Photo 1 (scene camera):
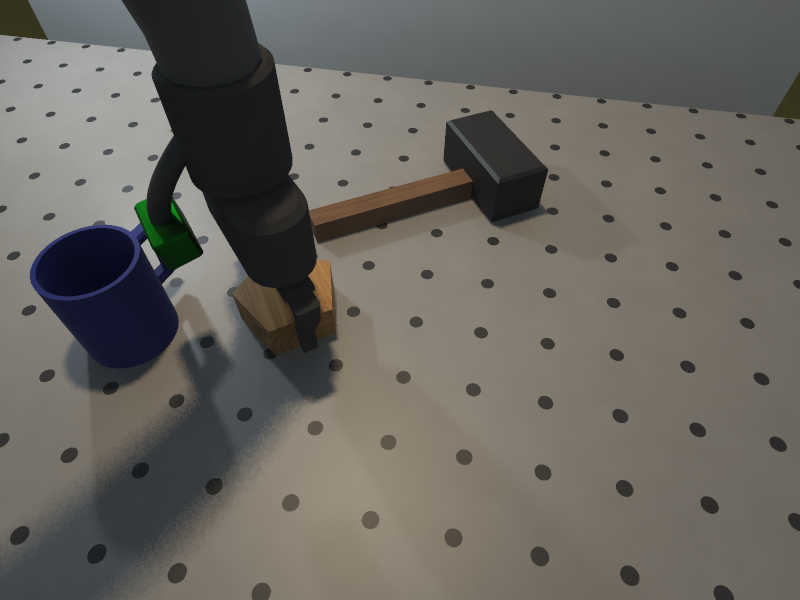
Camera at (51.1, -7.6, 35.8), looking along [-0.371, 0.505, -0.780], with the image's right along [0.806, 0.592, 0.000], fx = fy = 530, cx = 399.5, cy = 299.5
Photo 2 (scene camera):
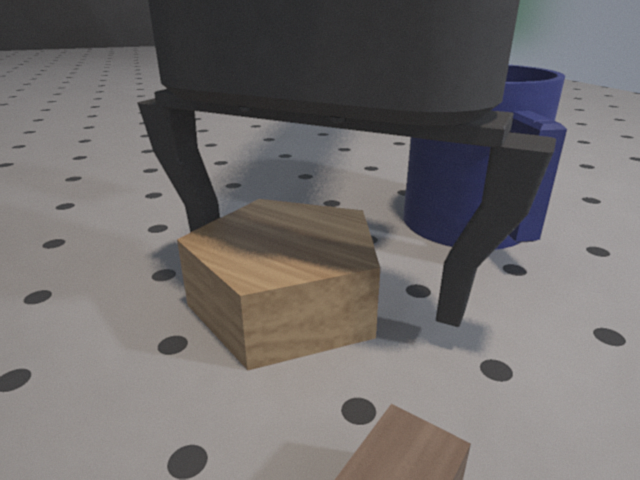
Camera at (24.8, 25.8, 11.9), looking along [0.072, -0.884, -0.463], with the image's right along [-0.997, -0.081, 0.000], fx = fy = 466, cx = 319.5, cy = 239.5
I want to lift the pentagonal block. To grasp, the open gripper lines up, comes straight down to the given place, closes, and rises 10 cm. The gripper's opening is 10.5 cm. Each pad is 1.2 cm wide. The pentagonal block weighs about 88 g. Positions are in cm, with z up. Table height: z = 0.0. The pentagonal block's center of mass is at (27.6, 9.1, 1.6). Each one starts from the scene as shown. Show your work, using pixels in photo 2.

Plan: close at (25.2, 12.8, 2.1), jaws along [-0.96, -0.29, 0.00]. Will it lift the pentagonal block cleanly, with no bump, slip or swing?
Open fingertips: (181, 339) and (477, 299)
Their height above the table: 2.1 cm
Way in: clear.
The fingers overlap it by 1.2 cm from their tips.
They only catch its edge, so the first finger pushes it aside.
Answer: No

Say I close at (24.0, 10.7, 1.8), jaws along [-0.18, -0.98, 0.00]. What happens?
Open fingertips: (343, 391) and (390, 233)
Their height above the table: 1.8 cm
Way in: clear.
The fingers overlap it by 1.4 cm from their tips.
They meet a corner or a slope.
That's too steep for friction to hold.
Answer: It slips out as the fingers close.
